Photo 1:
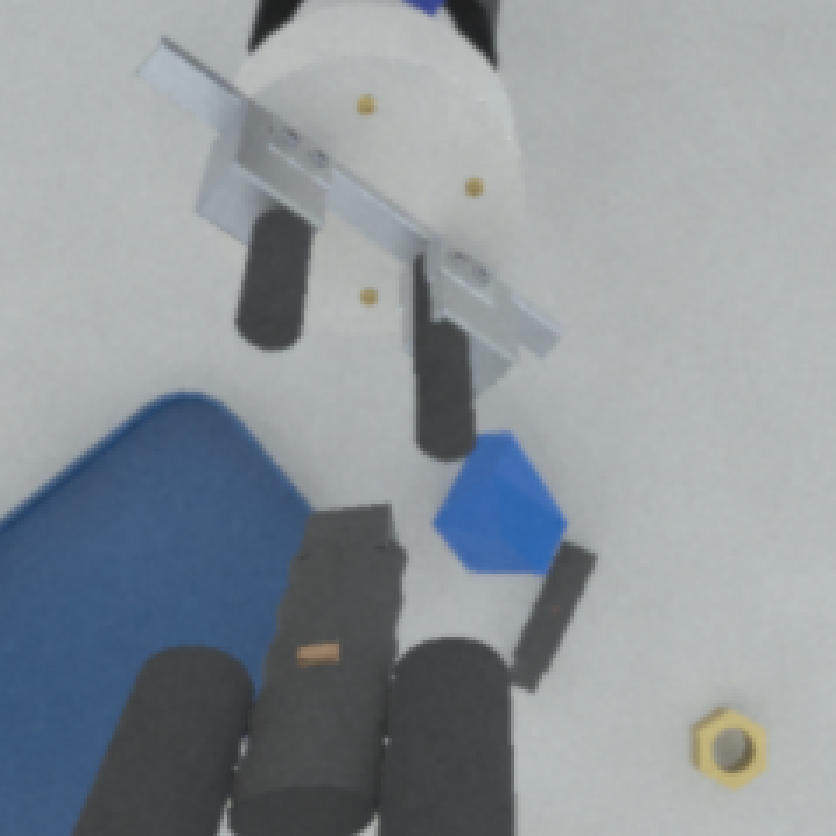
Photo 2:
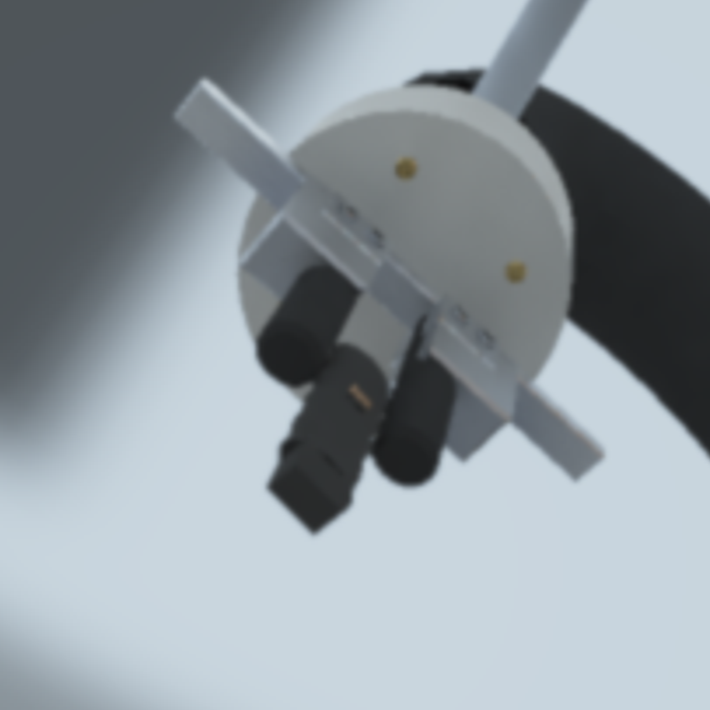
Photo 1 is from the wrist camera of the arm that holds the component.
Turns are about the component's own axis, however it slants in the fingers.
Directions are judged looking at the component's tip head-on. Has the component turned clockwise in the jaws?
Yes

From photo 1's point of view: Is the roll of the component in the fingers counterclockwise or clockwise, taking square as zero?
Counterclockwise

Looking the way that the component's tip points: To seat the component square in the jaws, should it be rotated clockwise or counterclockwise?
Clockwise
